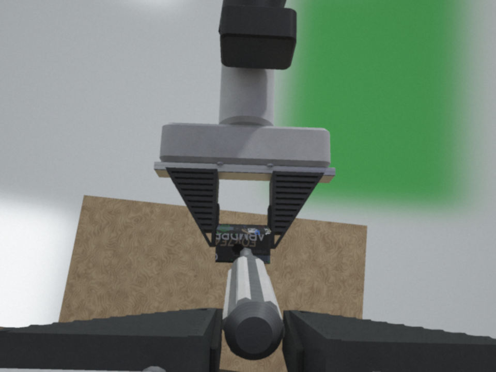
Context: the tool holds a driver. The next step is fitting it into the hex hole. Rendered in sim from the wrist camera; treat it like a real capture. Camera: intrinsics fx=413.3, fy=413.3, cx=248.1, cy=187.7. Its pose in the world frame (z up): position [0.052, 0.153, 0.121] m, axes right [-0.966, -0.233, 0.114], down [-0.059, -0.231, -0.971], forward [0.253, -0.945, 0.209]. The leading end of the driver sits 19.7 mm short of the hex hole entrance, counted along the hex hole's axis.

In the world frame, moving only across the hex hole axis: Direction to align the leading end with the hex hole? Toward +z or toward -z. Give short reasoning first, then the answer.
Move to the right ≈ -4.9 mm, along [-0.96, -0.25, 0.12]
Move toward the bottom of the picture ≈ 1.1 mm, along [-0.06, -0.24, -0.97]
z: -4.9 × 0.12 + 1.1 × -0.97 = -1.7 mm
=> -z
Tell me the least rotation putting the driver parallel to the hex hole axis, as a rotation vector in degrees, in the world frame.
[0, 0, 0]
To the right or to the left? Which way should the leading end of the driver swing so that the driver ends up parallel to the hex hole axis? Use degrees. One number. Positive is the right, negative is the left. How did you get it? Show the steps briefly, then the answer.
Leading end at (246, 253)
50 mm back along its center line: (248, 273)
If it were straight, that would be at (248, 273)
The difference has a component of 0.0 px to the right
At about 2.32 px/mm, that's 0.0 / 2.32 = 0.0 mm
Its rear end leans asin(0.0 / 50) = 0° that way
=> 0
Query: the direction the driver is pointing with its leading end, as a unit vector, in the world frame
[0.28, -0.94, 0.22]
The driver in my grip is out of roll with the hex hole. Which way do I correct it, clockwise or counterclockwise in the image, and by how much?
Counterclockwise, by 14°.
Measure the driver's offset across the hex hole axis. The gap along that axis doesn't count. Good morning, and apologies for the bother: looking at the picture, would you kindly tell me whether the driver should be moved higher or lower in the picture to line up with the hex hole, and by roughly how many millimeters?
Lower, by 1.1 mm
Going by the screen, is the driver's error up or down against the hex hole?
The error is up on the screen.
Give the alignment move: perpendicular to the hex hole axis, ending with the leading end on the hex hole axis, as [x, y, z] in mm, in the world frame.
[4.6, 1.0, -1.6]
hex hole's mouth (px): (237, 249)
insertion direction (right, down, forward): [-0.02, -0.01, 1.00]
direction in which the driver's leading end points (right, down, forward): [-0.02, -0.01, 1.00]
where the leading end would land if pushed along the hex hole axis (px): (245, 247)
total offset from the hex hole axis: 5.0 mm
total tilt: 0°
